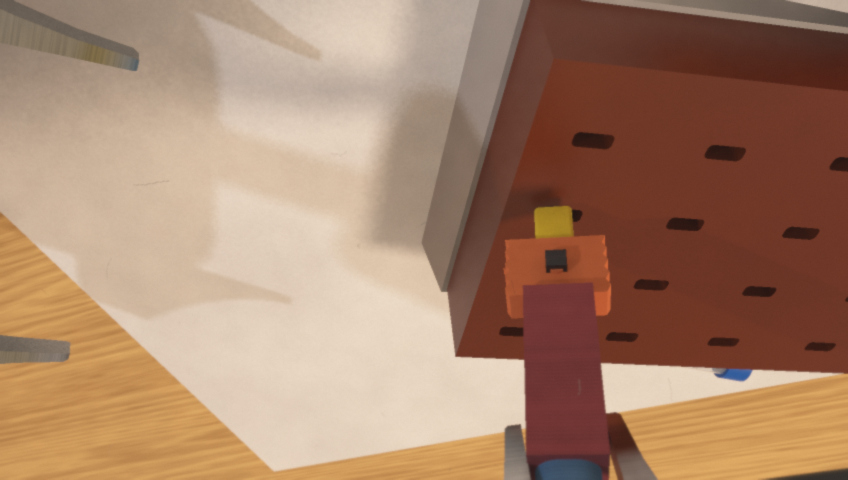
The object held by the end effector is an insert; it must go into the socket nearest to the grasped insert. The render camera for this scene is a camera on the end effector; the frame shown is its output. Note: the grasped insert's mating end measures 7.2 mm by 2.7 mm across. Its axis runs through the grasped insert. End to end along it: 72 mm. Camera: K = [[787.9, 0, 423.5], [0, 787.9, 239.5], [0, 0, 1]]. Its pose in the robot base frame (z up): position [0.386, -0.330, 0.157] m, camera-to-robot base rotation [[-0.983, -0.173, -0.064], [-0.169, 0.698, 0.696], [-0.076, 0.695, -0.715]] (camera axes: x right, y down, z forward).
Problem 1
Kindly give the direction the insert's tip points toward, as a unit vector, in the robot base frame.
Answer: [0.01, -0.03, -1.00]
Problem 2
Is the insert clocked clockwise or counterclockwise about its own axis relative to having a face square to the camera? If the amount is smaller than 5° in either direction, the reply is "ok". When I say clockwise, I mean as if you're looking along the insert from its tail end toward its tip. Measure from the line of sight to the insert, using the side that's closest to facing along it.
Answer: ok
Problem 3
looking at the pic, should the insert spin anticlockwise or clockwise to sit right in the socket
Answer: clockwise
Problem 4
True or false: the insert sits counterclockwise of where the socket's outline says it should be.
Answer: True.
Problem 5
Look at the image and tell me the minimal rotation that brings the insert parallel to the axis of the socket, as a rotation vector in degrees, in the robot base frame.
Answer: [2, -8, 0]
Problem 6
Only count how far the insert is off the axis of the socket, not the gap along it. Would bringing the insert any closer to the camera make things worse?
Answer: Yes
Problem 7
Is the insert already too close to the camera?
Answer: Yes
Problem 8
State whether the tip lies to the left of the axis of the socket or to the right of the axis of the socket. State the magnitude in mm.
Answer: left, 1.7 mm
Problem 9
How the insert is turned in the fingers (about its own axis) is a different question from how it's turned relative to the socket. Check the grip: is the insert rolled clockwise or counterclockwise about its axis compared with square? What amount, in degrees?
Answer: 0.0°
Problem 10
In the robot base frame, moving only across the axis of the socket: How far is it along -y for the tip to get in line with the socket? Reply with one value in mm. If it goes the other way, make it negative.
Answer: -2.8
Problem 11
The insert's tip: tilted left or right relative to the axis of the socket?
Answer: right
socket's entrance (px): [562, 215]
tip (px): [552, 211]
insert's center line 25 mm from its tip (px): [558, 309]
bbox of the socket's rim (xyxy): [543, 207, 582, 222]
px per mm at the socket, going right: 5.0
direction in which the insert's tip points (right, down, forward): [0.07, -0.72, 0.69]
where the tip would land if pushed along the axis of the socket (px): [550, 203]
